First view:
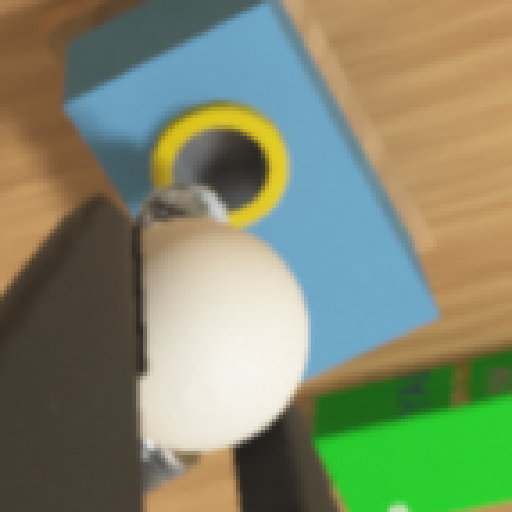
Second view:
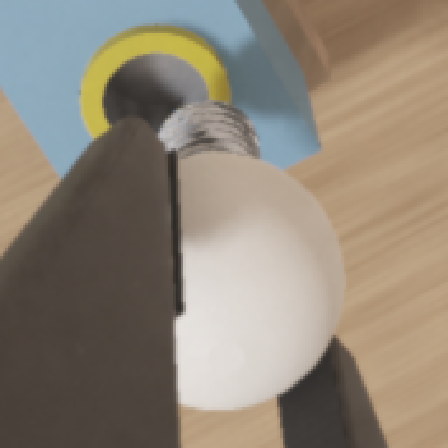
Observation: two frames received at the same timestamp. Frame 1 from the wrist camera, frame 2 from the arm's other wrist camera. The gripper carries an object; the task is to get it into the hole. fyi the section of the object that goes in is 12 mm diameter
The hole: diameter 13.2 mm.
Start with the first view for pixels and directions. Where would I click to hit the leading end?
(182, 222)
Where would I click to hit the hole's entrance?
(220, 171)
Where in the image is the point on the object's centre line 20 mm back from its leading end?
(190, 301)
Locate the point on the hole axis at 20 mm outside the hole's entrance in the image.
(231, 246)
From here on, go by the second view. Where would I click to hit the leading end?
(207, 142)
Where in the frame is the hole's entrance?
(155, 101)
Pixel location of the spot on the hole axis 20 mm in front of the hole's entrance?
(159, 183)
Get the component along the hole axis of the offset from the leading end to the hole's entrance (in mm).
12 mm
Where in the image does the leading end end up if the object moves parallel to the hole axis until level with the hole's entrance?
(202, 94)
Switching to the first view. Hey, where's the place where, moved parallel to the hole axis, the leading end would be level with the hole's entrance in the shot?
(178, 177)
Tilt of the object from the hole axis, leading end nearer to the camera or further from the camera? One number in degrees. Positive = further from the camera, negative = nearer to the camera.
2
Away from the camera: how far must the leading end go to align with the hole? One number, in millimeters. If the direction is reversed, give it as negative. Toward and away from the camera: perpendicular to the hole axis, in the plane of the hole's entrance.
0
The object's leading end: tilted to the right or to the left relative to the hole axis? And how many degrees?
Left, 1 degree
